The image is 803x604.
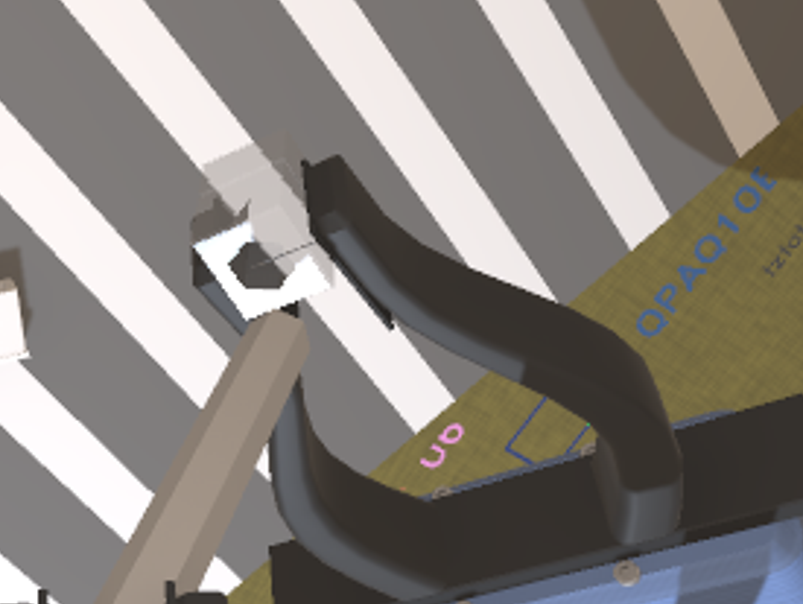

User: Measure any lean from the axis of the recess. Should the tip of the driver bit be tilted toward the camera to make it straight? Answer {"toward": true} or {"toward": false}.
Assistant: {"toward": true}

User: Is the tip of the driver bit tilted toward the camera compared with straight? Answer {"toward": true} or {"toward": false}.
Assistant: {"toward": false}

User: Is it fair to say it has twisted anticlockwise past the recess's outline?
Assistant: No

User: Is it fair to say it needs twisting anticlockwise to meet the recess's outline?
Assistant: Yes

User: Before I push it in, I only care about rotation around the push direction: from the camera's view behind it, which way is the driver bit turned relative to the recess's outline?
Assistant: Clockwise

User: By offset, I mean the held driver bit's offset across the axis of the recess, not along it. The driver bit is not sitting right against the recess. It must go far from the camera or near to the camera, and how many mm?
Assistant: Near to the camera, by 5.8 mm.

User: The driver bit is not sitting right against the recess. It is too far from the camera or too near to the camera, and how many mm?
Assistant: Too far from the camera, by 5.8 mm.

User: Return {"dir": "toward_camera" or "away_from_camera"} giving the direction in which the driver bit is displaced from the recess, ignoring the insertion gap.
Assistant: {"dir": "away_from_camera"}

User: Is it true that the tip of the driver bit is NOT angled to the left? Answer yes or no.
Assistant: yes

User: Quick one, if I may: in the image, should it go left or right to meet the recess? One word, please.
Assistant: left

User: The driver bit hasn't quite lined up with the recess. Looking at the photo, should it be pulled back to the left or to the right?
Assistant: It should be pulled back to the left.
